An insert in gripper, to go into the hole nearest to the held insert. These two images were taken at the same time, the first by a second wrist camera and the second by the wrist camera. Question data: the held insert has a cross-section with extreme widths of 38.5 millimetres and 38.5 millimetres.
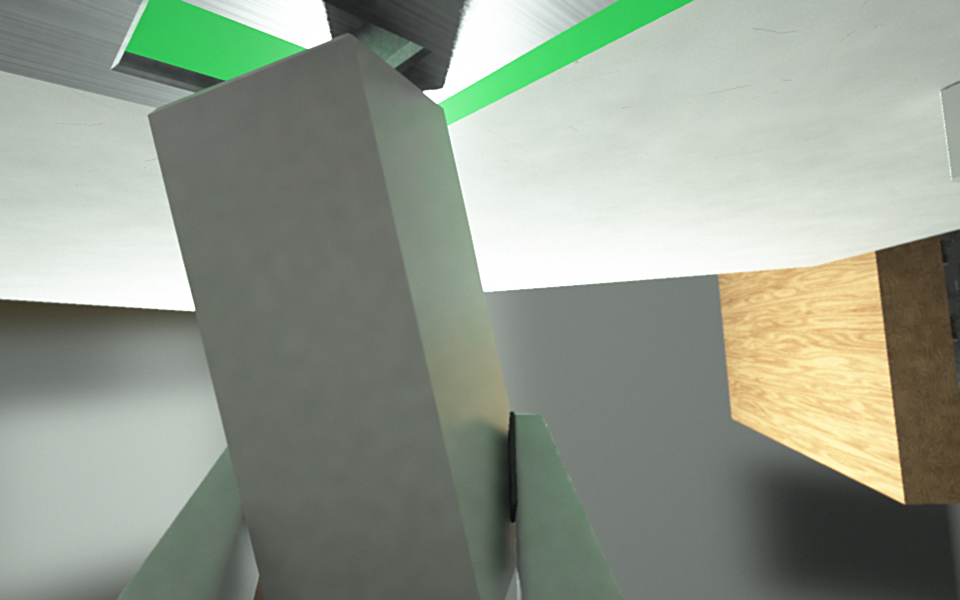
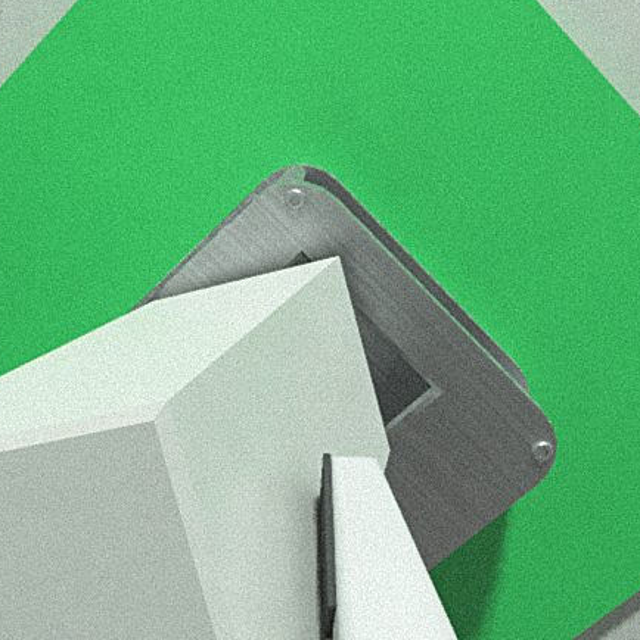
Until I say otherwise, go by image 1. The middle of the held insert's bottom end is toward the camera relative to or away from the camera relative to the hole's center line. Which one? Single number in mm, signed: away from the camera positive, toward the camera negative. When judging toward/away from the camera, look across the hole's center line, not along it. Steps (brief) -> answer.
Image 1: tip at (314, 105), hole at (272, 60)
Image 2: tip at (270, 373), hole at (300, 387)
Let g be the gap along the axis, d the offset away from image 1's camera, and s the offset to the right in image 1
s ≈ 7.1 mm
In image 1 it looks 6.7 mm out along the axis: 0.88 g + 0.48 d - 0.02 s = 6.7
In image 2 it looks -2.1 mm out along the axis: 0.39 g - 0.9 d - 0.22 s = -2.1
Solving: g = 6.0 mm, d = 3.2 mm
So: +3.2
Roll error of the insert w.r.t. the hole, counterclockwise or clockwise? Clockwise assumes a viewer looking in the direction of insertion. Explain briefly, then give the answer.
Across its tip, its midline runs from (237, 132) to (400, 74)
Matched to the hole, that would run from (275, 139) to (366, 61)
So it's rolled about 28° clockwise
So: clockwise
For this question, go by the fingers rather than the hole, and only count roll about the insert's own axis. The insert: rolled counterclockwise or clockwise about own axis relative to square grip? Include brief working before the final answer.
Across its tip, its midline runs from (237, 132) to (400, 74)
Square in the fingers, that would run from (221, 126) to (407, 84)
So it's rolled about 15° counterclockwise
So: counterclockwise
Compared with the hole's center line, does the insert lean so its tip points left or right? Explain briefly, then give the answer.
Tip at (314, 105)
50 mm back along its center line: (373, 361)
If it were straight, that would be at (325, 370)
The difference has a component of 49.8 px right
At about 5.5 px/mm, that's 49.8 / 5.5 = 9.1 mm
Its tail end leans asin(9.1 / 50) = 10° that way, so its tip points left
So: left
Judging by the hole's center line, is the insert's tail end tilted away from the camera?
yes
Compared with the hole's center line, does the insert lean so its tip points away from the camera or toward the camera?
toward
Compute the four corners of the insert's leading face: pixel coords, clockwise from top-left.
(157, 107), (347, 32), (435, 103), (294, 150)
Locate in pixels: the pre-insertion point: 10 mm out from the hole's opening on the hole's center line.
(273, 114)
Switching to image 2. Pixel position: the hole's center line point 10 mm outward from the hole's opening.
(297, 408)
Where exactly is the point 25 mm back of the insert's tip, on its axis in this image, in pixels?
(235, 412)
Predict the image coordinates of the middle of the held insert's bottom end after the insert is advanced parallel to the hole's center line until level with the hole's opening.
(272, 362)
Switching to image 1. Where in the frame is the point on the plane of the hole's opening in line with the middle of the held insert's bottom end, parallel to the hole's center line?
(313, 74)
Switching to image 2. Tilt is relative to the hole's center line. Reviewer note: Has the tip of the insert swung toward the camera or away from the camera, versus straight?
The tip has swung 5° away from the camera.
